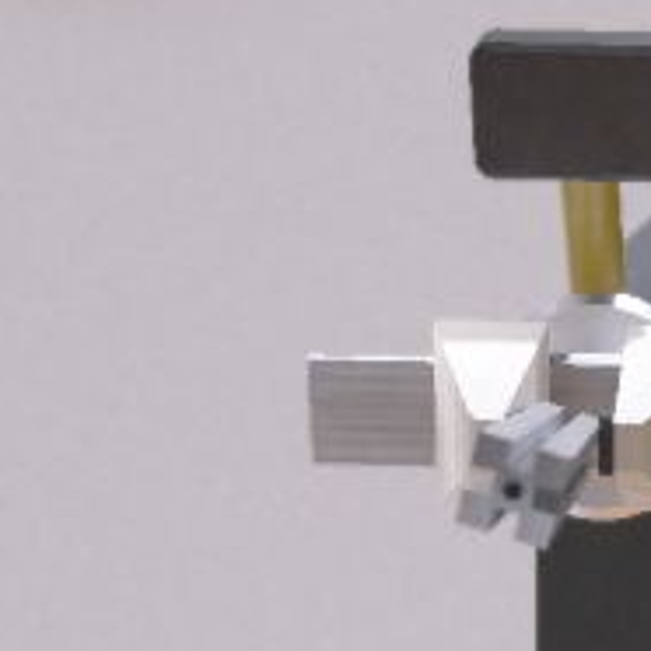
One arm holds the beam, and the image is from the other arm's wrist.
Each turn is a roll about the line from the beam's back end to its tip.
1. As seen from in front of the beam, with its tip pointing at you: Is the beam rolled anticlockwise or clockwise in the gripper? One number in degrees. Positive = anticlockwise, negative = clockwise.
-16

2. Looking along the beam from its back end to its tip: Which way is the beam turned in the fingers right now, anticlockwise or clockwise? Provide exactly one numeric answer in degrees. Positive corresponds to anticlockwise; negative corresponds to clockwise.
16
